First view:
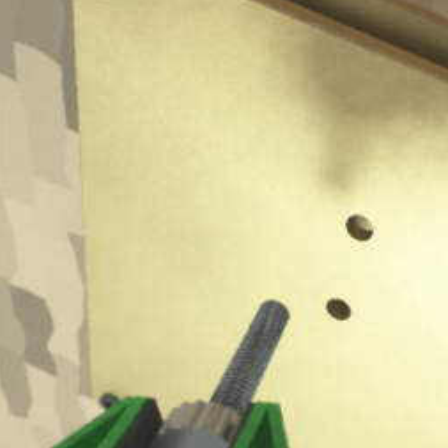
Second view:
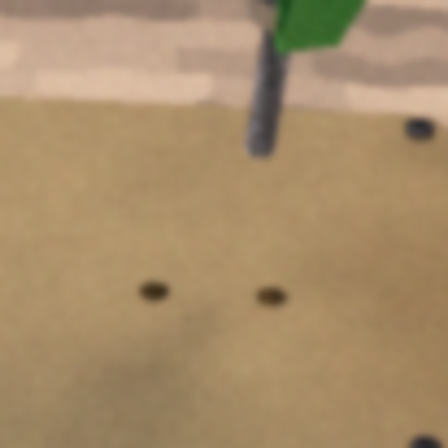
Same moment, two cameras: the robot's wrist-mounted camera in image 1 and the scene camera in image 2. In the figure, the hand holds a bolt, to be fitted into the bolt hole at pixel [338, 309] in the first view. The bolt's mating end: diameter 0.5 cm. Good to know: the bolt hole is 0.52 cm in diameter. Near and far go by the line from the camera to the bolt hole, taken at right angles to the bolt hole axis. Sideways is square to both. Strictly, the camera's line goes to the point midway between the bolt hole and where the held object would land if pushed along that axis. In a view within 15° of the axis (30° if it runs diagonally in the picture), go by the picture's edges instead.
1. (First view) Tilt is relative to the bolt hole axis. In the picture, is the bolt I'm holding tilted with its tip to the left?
Yes

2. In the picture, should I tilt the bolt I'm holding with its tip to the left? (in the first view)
No

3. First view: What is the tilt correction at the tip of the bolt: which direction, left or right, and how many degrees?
Right, 5°

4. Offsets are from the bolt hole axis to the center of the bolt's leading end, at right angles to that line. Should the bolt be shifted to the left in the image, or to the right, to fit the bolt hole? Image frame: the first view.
It should be shifted to the right.

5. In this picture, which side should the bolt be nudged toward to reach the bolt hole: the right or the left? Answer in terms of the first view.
It should be nudged toward the right.

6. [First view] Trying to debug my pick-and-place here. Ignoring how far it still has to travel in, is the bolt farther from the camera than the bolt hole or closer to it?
Closer

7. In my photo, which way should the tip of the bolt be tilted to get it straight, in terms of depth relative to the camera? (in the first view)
Toward the camera

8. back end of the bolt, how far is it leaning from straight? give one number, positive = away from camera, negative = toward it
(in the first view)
-6°
